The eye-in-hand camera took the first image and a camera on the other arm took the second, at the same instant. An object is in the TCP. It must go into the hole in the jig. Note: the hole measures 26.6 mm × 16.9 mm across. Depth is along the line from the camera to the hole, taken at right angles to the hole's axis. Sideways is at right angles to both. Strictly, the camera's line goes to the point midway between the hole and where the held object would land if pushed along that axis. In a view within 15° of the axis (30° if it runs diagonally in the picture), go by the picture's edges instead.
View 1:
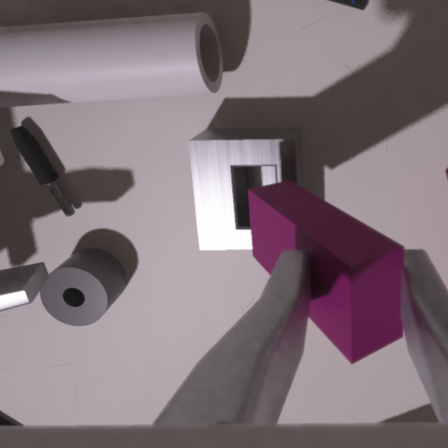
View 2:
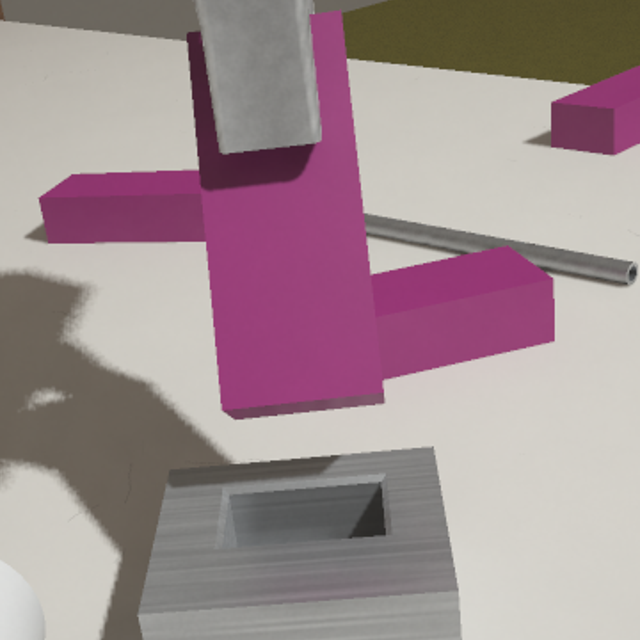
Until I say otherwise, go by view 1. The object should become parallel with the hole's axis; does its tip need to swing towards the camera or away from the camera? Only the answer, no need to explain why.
Towards
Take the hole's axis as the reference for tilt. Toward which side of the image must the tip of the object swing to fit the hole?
Right
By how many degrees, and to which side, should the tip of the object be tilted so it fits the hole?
29.4° to the right
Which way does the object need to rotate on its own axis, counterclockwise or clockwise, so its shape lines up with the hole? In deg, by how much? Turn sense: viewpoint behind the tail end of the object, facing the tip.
Counterclockwise, 0.1 deg
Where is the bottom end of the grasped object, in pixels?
(271, 217)
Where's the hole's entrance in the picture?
(255, 198)
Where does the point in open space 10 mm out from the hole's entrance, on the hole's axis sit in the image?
(250, 207)
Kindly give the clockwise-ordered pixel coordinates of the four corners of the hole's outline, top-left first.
(232, 167), (274, 166), (277, 227), (237, 228)
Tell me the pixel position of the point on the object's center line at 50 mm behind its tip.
(345, 277)
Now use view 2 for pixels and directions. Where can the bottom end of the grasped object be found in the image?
(306, 407)
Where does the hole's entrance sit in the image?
(303, 510)
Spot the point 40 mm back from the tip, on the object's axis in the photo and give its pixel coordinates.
(282, 177)
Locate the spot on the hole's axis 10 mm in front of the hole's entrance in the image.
(296, 458)
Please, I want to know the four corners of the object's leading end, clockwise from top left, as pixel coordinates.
(221, 410), (383, 392), (385, 403), (235, 420)
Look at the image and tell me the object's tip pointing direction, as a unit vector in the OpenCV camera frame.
[0.10, 0.99, -0.13]
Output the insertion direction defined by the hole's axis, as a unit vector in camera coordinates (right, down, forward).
[0.13, 0.89, 0.45]
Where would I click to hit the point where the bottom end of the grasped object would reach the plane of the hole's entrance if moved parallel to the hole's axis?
(315, 481)
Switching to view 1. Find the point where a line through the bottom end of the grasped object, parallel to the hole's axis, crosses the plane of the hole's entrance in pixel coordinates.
(277, 202)
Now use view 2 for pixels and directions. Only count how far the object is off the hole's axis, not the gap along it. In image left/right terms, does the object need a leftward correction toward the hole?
Yes
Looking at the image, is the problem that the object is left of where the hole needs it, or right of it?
It's right of it.
